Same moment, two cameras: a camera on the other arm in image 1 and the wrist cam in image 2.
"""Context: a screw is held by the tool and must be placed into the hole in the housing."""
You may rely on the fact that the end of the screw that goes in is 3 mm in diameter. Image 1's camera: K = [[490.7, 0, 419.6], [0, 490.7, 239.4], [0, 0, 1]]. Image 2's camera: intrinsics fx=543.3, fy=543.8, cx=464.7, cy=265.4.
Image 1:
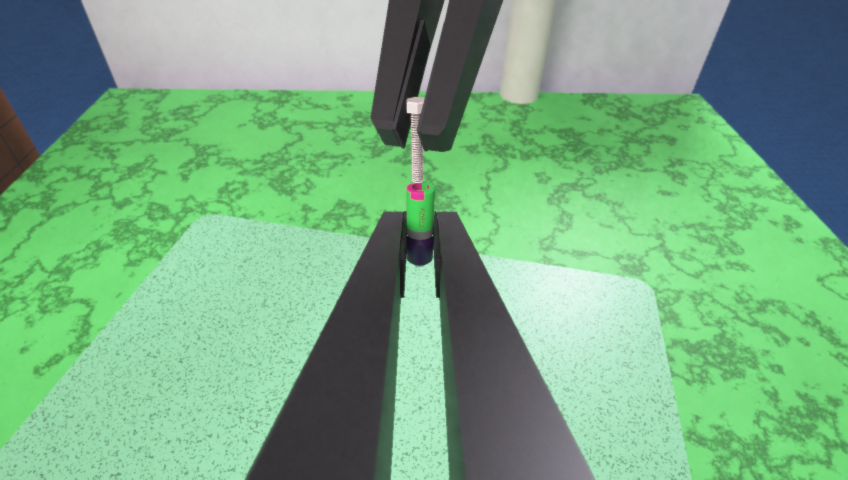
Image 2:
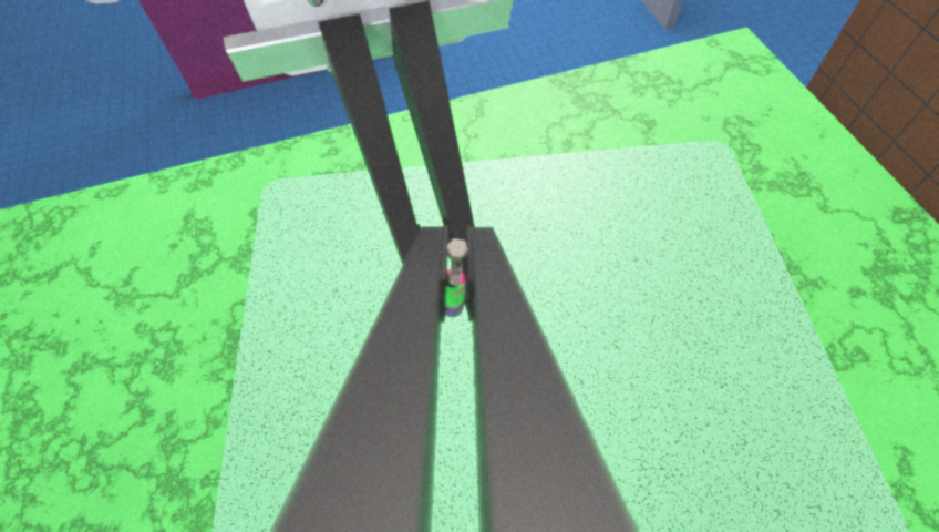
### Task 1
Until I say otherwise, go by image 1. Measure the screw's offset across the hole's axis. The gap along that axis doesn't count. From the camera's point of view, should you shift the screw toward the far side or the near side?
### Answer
The near side
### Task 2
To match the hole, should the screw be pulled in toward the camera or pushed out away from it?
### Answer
Pulled in
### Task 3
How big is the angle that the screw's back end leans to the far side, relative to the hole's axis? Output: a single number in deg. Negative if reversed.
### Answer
1
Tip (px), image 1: [417, 180]
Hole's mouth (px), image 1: [420, 186]
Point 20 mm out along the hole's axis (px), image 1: [421, 109]
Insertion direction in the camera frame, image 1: [-0.01, 0.84, 0.55]
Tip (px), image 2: [455, 280]
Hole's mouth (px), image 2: [451, 280]
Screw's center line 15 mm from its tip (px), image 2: [456, 258]
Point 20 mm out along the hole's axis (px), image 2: [451, 250]
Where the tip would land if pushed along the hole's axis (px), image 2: [455, 282]
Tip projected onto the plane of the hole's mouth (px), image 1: [417, 185]
